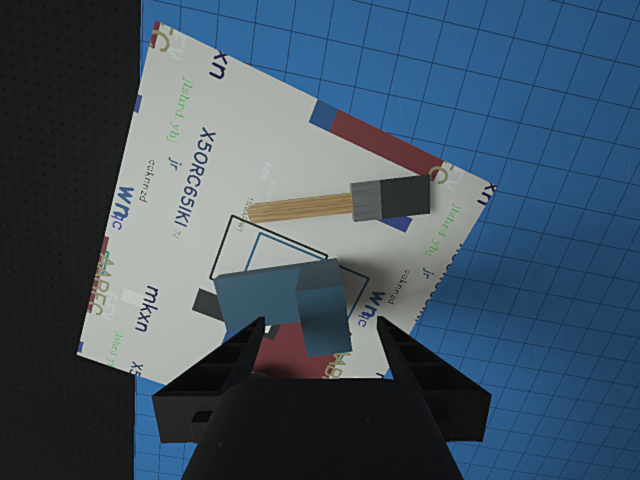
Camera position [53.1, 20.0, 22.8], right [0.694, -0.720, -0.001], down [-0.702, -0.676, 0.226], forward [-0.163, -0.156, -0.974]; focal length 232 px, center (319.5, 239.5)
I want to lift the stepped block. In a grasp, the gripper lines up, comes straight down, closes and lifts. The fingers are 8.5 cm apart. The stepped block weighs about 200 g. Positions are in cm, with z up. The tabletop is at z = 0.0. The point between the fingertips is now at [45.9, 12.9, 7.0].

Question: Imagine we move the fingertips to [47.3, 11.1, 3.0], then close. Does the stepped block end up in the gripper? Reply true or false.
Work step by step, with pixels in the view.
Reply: Open fingertips: [299, 300] and [390, 300]
Their height above the table: 3.0 cm
Way in: clear.
The fingers overlap it by 3.8 cm from their tips.
Width at the pads: 3.7 cm
Once gripped, the pads press on it head-on.
Weight: about 200 g
Center of mass: [301, 299], 2.1 cm horizontally from the middle of where it's gripped
The pads can hold that.
Answer: true
